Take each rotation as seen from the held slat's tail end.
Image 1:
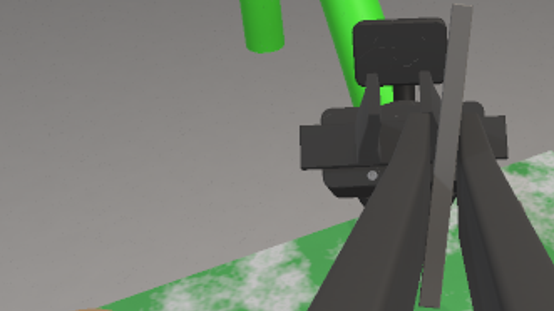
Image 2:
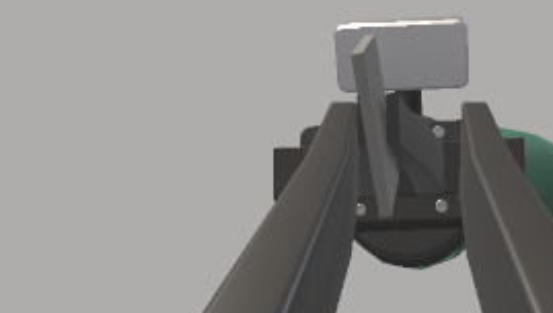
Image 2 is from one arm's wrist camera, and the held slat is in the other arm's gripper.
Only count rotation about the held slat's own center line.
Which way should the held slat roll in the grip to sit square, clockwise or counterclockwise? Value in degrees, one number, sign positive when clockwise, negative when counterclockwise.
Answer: -6
